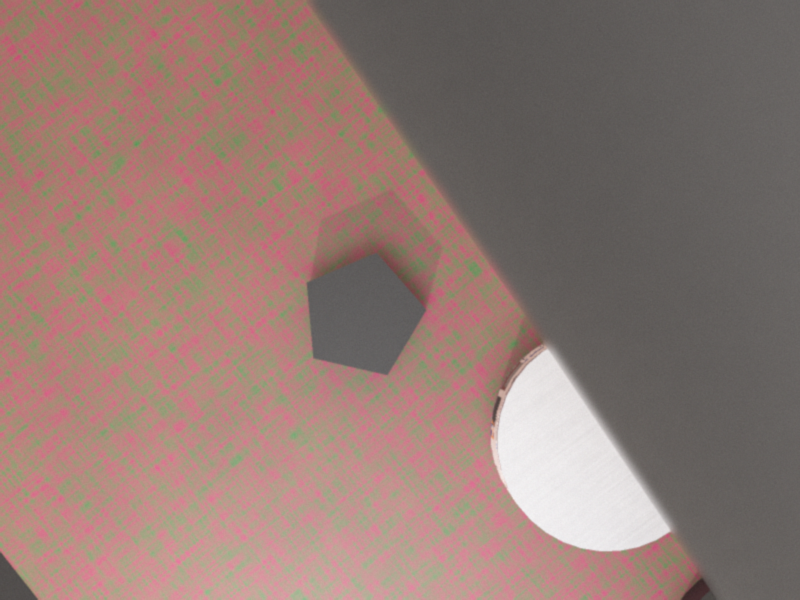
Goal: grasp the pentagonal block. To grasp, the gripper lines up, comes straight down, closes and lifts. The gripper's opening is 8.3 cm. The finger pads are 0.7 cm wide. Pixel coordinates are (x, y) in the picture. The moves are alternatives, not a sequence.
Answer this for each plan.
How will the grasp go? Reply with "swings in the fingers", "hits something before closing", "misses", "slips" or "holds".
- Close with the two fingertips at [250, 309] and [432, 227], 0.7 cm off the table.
holds
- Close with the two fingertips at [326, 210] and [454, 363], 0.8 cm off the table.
holds
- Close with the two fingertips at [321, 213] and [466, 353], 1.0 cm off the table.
holds
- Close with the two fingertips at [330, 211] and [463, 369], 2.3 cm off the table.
misses
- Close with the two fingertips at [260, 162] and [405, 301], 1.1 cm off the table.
hits something before closing
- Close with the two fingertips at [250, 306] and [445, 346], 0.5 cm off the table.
holds
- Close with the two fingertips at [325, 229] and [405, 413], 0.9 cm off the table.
holds
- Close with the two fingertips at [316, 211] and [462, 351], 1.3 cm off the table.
holds
